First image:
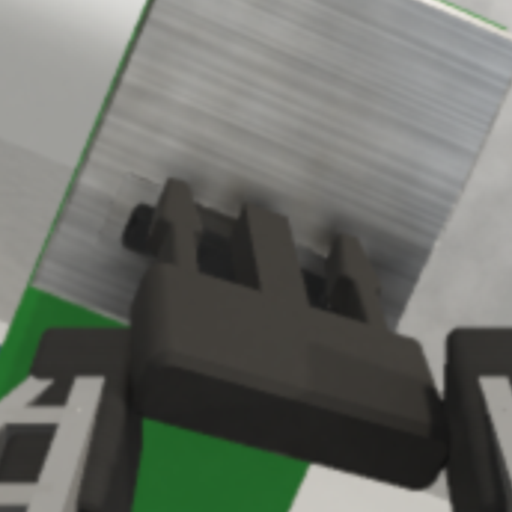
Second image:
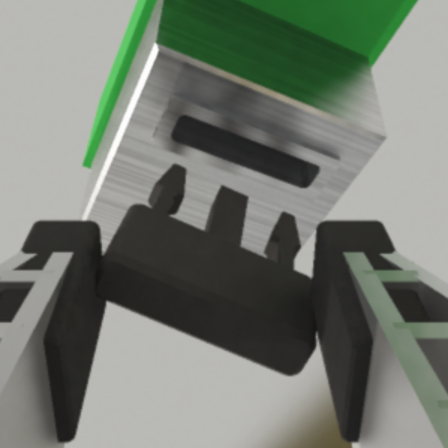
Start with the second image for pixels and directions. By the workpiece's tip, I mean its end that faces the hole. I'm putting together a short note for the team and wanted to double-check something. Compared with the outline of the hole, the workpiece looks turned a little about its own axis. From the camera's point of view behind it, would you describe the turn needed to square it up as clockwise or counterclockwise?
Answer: Clockwise
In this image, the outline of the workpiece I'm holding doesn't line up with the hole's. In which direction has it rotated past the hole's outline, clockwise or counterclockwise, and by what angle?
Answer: Counterclockwise, 2°.
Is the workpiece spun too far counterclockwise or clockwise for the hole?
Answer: Counterclockwise
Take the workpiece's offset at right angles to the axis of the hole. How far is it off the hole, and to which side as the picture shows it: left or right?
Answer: 3.2 mm to the left
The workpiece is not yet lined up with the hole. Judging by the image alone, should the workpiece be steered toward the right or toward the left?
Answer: Toward the right
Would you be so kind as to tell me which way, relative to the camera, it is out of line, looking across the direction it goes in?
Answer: Away from the camera
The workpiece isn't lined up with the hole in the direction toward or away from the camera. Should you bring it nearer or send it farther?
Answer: Nearer
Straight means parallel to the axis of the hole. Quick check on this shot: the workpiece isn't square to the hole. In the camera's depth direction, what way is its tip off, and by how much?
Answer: Away from the camera, 18°
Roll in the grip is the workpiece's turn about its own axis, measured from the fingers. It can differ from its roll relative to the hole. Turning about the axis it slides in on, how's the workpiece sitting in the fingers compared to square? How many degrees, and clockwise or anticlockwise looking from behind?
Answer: 23 degrees clockwise
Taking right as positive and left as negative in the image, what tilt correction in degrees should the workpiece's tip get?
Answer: -4°
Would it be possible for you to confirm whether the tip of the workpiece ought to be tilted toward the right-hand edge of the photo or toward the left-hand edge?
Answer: It ought to be tilted toward the left-hand edge.
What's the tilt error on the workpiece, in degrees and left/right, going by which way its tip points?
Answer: 4° right
